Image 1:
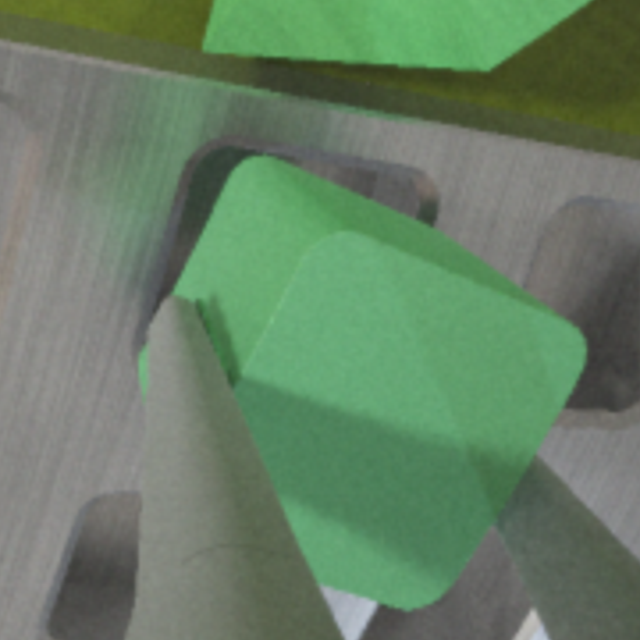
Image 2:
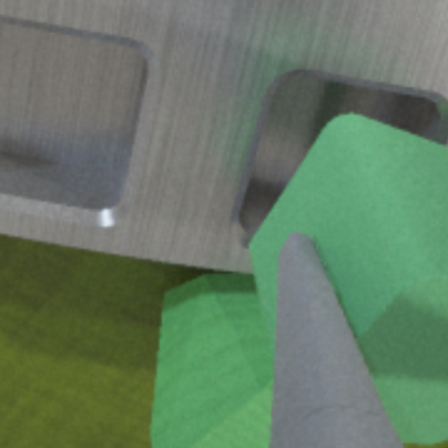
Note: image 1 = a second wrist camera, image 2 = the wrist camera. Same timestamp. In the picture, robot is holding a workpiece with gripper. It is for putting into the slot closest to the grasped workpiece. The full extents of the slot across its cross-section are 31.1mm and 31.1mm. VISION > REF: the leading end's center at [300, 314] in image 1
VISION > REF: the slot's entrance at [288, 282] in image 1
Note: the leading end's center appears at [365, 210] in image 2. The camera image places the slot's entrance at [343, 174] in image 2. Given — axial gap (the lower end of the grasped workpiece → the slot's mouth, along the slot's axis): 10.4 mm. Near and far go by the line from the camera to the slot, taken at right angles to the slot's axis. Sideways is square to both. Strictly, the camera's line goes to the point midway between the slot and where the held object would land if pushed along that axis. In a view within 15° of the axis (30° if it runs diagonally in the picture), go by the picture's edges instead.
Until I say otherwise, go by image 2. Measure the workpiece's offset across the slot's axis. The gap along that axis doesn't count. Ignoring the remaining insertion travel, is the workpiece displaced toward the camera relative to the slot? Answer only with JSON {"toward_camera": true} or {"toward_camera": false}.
{"toward_camera": false}

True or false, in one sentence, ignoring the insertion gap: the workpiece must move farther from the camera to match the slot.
False, it must not move farther from the camera.
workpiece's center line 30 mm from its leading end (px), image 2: [426, 353]
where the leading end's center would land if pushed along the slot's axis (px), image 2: [350, 179]
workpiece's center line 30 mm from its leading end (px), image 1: [376, 422]
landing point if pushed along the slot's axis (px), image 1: [278, 276]

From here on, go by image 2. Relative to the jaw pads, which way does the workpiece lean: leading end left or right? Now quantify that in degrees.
left, 8°

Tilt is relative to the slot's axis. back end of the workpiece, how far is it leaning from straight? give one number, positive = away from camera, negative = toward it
+8°

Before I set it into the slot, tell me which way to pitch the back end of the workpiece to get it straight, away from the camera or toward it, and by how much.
Toward the camera by 8°

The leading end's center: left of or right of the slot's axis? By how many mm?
right, 1 mm
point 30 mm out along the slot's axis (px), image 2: [394, 279]

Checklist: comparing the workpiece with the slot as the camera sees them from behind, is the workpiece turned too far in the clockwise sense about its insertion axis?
Yes

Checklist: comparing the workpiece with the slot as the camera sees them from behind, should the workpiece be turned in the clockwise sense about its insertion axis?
No
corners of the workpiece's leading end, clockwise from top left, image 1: [244, 144], [465, 241], [344, 463], [126, 380]

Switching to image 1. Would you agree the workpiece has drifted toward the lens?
Yes

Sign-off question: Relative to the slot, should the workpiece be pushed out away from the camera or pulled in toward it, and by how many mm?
Out away from the camera, 2 mm
